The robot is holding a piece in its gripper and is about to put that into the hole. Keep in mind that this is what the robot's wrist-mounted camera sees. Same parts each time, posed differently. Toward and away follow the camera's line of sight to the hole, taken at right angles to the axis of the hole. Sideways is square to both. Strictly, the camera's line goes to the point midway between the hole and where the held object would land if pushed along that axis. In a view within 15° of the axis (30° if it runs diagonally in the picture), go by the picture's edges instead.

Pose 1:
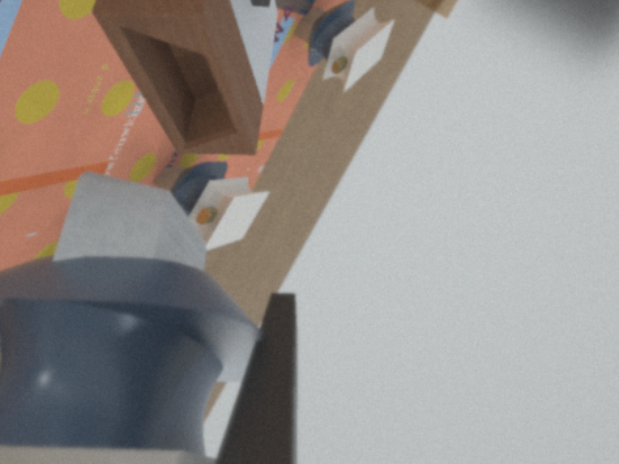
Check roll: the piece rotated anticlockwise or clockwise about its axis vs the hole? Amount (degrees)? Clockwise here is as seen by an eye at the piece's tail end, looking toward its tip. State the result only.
0°
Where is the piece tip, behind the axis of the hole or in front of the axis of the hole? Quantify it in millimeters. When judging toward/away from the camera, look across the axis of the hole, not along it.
0 mm
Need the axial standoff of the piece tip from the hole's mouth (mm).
26

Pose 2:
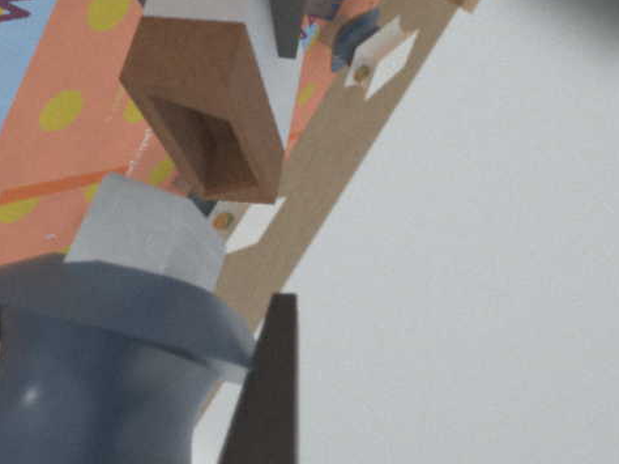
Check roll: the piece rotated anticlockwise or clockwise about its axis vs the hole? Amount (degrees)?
0°
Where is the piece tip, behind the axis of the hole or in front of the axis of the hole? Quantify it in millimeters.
6 mm in front
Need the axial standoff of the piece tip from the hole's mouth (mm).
16

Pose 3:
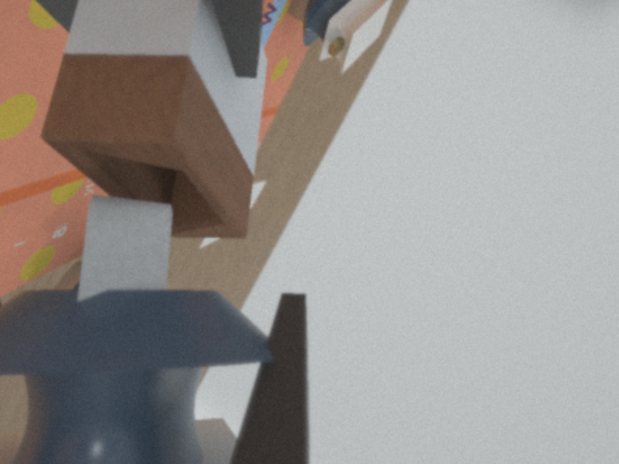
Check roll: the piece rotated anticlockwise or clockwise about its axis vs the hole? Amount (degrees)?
21° clockwise
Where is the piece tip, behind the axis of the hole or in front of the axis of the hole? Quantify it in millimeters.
2 mm behind
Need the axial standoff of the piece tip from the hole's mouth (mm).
3

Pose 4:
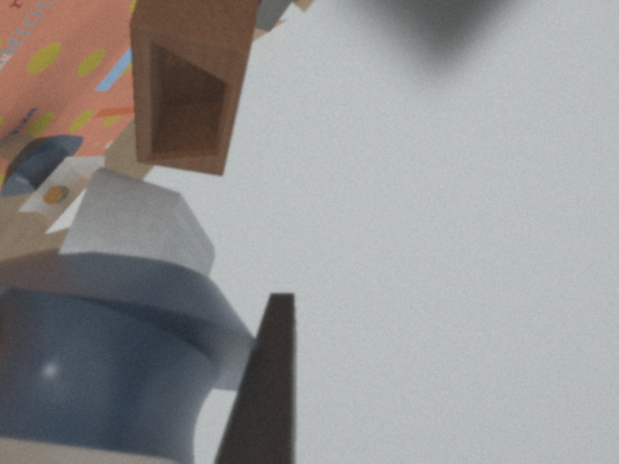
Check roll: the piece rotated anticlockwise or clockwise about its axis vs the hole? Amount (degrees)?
18° anticlockwise
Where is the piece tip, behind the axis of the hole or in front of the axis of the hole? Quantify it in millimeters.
4 mm behind
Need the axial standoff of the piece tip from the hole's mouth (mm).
19

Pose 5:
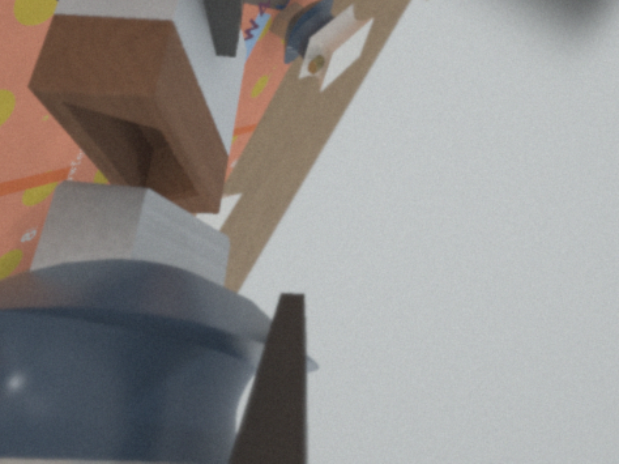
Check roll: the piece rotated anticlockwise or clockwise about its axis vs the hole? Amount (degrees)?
22° anticlockwise
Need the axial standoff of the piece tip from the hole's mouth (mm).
9

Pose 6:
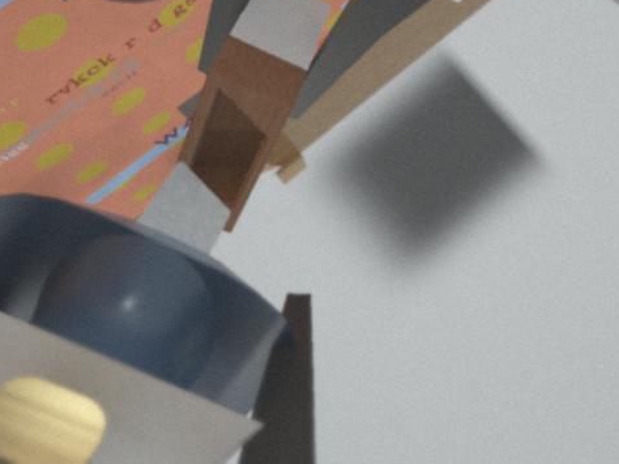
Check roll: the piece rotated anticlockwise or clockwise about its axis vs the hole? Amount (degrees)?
1° clockwise
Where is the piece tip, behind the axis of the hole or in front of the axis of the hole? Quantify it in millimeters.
9 mm in front
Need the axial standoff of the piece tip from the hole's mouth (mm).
28

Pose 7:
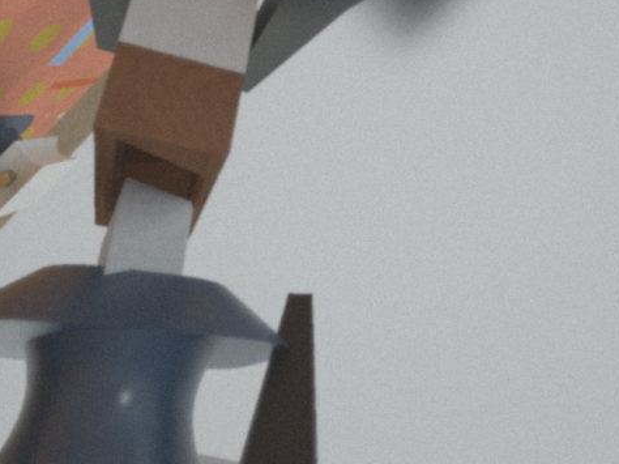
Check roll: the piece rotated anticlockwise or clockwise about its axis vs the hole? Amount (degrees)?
4° clockwise
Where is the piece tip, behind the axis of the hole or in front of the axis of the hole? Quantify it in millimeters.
4 mm behind
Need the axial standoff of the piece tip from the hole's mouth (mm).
2

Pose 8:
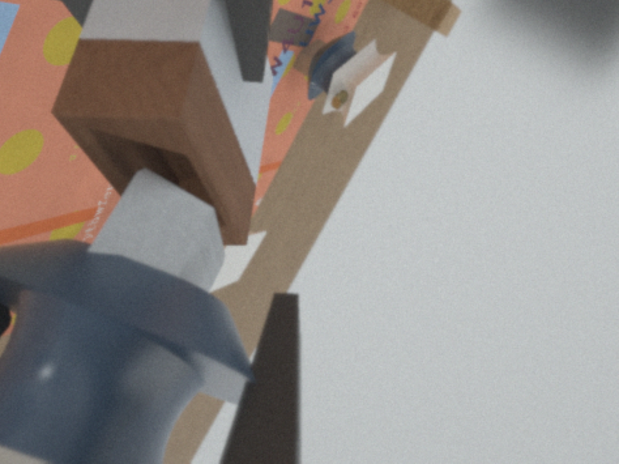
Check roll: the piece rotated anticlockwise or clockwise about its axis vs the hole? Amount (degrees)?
9° clockwise
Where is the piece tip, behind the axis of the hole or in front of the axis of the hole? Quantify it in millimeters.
3 mm behind
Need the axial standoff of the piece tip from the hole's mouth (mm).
3
